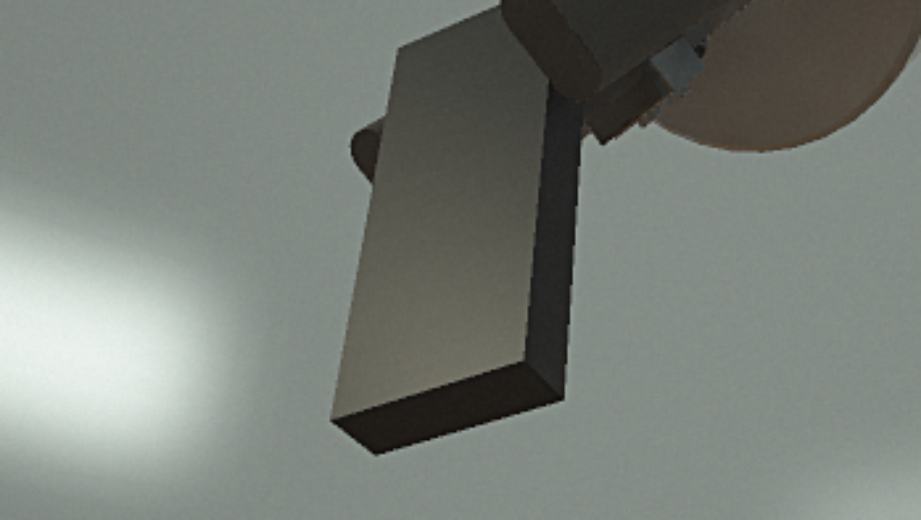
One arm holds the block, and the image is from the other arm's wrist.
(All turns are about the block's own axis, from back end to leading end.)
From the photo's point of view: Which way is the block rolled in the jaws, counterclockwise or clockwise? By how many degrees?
20° clockwise
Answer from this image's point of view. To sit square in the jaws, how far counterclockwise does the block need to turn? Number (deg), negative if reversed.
+20
